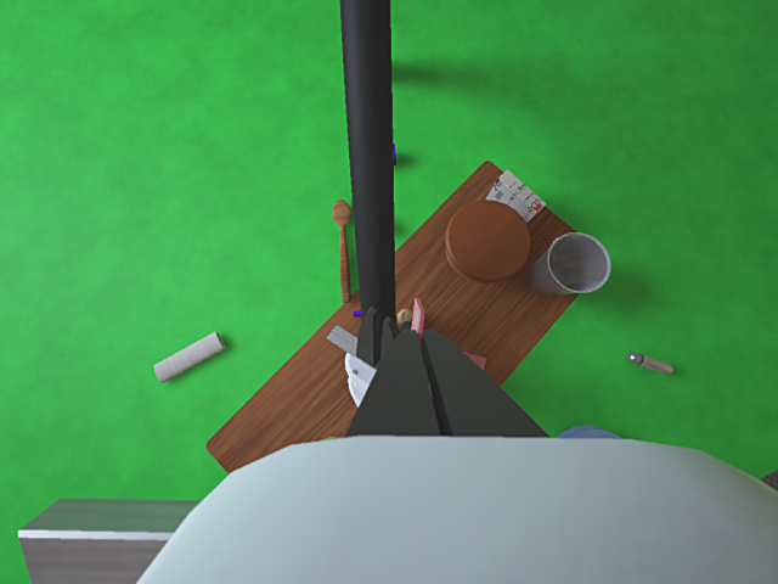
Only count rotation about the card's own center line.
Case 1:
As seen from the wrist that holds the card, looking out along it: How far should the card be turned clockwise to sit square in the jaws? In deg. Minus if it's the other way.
-6
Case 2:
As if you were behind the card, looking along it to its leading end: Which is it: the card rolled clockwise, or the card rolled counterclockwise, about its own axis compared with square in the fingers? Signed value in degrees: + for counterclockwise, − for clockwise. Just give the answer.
-6
